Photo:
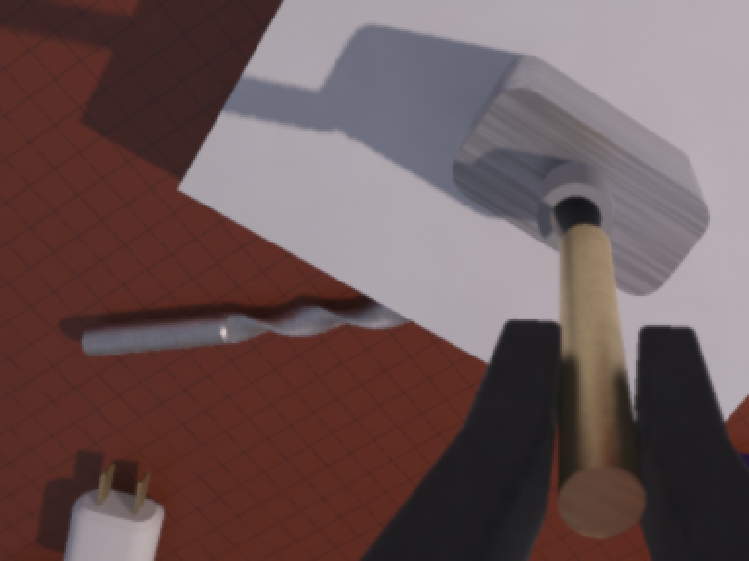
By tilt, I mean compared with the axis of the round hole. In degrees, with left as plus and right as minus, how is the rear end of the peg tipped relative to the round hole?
-2°

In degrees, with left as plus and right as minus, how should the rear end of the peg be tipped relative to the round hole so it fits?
+2°

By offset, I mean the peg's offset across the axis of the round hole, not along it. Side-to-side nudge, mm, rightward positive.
-2.0 mm

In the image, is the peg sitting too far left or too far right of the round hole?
Right

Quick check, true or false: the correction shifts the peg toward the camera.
True

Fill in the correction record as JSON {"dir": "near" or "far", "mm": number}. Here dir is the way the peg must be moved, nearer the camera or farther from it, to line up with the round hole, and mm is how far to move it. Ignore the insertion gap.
{"dir": "near", "mm": 2.5}

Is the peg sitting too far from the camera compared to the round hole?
Yes
